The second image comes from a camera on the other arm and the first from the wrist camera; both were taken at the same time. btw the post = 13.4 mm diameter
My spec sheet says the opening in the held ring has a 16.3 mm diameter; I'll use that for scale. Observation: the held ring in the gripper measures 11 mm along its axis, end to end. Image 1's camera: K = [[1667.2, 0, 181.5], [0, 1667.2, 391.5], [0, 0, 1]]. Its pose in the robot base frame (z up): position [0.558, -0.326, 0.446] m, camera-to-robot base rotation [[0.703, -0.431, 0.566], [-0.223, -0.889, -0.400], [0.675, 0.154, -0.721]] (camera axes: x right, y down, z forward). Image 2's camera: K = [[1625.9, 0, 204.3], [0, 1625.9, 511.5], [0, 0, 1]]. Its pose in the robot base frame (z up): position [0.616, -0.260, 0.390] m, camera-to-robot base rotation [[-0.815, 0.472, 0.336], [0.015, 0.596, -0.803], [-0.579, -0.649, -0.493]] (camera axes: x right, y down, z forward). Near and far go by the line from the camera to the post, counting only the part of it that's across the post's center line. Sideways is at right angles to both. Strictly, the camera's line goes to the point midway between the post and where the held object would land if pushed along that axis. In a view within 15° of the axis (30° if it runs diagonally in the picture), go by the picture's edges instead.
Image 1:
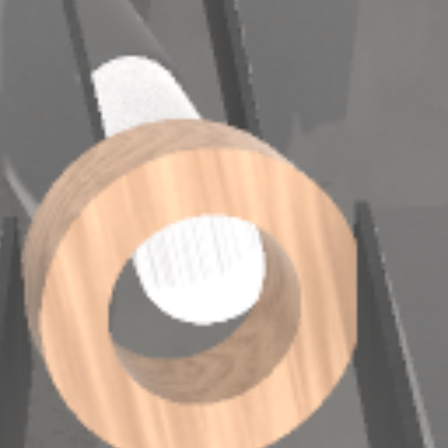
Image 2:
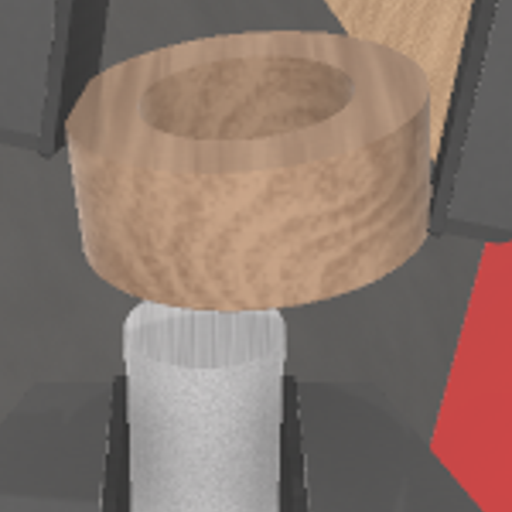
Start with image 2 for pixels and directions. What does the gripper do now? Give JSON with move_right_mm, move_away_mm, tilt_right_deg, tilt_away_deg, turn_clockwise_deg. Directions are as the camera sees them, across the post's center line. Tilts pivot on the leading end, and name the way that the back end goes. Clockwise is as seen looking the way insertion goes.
{"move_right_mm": -4.1, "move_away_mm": 2.9, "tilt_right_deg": 5, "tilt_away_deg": -1, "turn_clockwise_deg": 0}
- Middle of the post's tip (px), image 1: (207, 255)
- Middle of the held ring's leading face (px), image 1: (174, 272)
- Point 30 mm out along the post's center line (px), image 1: (268, 372)
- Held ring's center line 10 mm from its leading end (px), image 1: (203, 308)
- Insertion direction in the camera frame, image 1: [-0.14, -0.38, 0.92]
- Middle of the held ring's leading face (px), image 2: (256, 228)
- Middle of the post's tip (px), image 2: (204, 326)
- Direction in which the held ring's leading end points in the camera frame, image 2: [0.10, 0.81, 0.58]
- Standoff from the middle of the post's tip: 0.0105 m
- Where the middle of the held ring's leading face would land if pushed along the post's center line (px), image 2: (254, 344)
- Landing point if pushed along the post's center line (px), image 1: (159, 237)
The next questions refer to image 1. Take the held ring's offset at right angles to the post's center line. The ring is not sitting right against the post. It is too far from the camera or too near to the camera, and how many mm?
Too near to the camera, by 3.8 mm.
